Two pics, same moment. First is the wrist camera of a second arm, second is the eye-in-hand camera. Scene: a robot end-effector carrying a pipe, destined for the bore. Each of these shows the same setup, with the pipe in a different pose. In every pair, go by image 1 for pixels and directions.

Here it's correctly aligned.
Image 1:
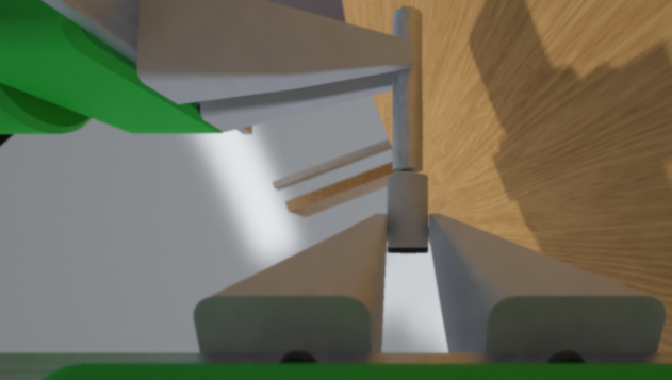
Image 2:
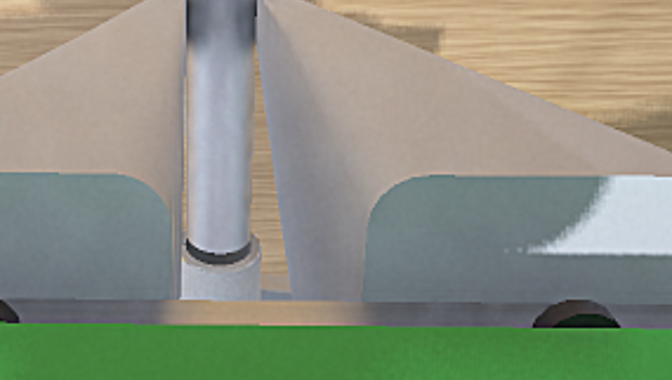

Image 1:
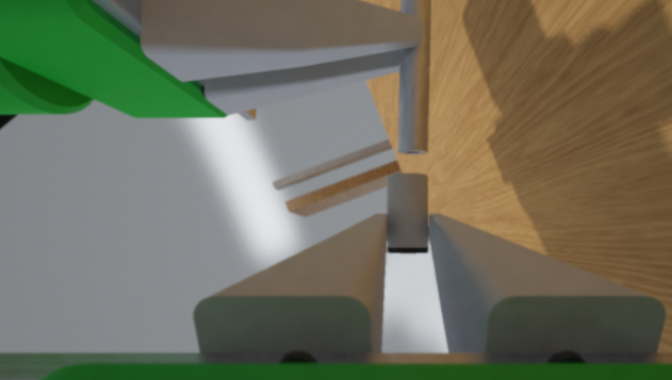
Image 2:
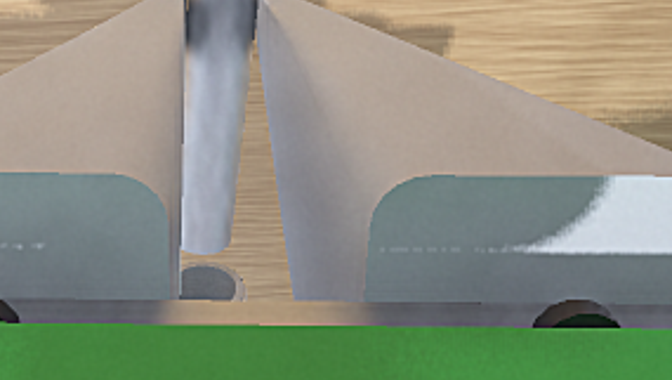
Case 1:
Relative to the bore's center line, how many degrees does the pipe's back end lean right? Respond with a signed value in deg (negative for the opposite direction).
+1.3
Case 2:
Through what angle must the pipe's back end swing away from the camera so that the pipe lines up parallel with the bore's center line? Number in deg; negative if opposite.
+4.9
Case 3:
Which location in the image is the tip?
(413, 152)
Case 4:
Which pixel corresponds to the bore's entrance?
(407, 176)
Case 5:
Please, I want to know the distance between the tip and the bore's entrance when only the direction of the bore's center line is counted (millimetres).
10

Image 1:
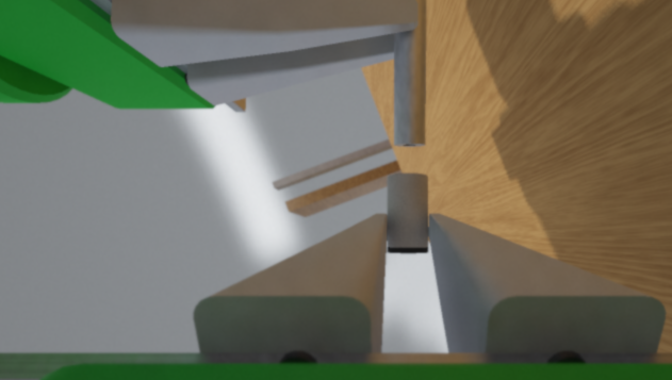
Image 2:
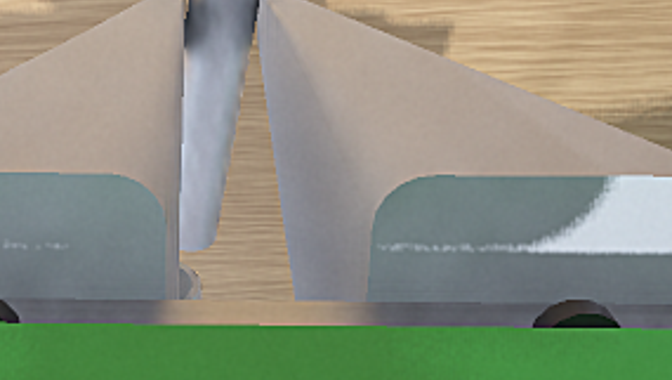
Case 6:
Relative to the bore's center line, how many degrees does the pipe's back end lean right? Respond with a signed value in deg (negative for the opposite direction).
+0.5
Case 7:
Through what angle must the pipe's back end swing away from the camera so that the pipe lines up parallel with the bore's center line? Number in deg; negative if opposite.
+8.6
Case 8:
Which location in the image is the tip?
(409, 145)
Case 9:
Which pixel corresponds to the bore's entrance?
(407, 176)
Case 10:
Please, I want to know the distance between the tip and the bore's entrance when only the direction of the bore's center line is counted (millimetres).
11

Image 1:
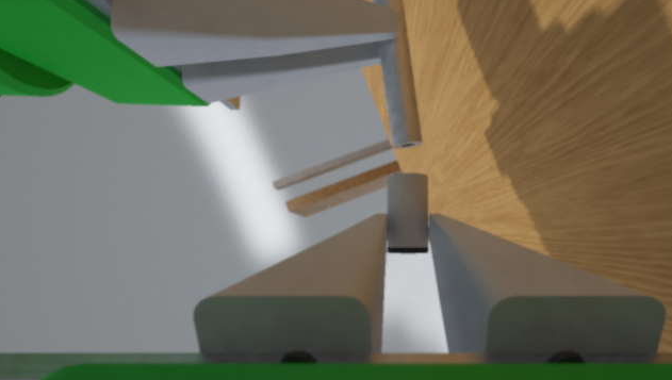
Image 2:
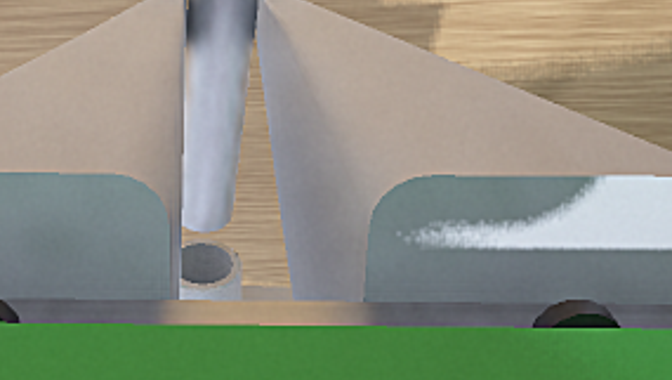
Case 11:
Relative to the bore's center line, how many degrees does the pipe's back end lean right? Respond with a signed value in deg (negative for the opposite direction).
-7.8
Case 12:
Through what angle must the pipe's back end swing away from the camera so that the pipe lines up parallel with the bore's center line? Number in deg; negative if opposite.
+4.4
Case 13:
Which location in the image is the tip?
(407, 145)
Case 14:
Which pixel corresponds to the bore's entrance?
(407, 176)
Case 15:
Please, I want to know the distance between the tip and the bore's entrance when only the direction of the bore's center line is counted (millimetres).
13

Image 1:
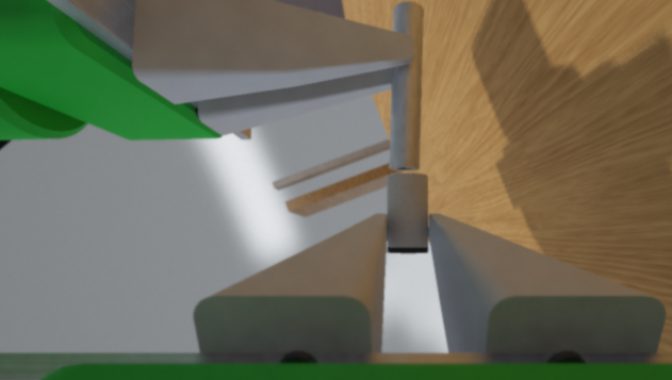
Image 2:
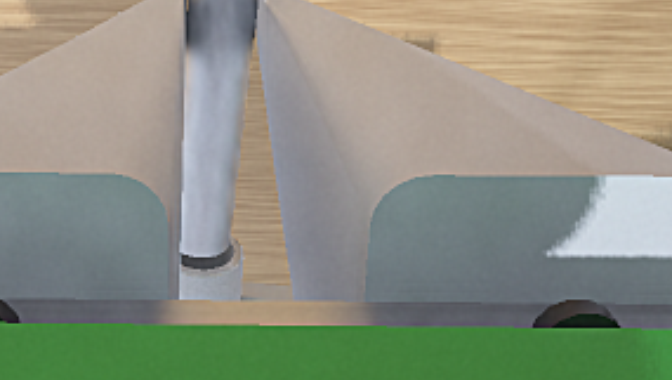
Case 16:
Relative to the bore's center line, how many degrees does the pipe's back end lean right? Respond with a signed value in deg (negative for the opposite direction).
+1.6
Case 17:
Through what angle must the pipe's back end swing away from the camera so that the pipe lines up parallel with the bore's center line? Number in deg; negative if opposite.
+3.0
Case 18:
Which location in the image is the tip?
(404, 168)
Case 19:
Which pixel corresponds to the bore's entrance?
(407, 176)
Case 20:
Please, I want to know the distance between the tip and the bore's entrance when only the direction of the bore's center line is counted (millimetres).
3
